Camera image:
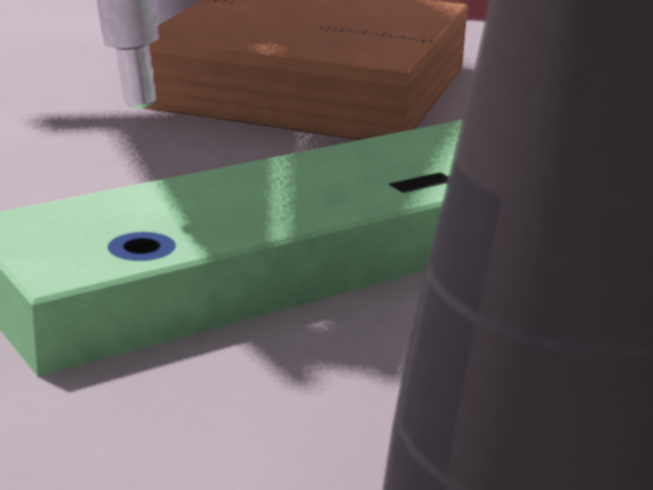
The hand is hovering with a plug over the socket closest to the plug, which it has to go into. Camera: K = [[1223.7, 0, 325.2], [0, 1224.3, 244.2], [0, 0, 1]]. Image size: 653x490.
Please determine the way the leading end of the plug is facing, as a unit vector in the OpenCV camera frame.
[0.08, 0.90, 0.42]
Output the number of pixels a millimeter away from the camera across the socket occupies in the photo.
2.7
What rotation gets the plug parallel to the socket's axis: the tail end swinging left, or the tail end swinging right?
right
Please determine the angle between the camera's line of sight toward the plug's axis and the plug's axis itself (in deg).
72.3
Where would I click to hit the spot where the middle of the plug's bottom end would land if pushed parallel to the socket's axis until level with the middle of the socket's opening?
x=144, y=212
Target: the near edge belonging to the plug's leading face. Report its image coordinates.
x=141, y=108
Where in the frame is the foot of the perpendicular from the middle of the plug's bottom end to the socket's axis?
x=138, y=132
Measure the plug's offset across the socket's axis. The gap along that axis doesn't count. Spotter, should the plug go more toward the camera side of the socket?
Yes
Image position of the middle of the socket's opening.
x=141, y=246
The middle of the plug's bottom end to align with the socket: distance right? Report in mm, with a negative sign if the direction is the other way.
-1
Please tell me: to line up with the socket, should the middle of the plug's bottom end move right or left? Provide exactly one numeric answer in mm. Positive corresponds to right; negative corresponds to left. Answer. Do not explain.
-1
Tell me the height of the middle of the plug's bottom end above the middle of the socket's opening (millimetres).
20
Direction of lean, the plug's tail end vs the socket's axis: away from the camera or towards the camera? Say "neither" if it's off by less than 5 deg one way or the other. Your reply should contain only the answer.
neither
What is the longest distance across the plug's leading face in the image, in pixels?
23
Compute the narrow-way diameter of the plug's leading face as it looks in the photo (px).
7
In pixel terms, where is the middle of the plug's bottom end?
x=140, y=104
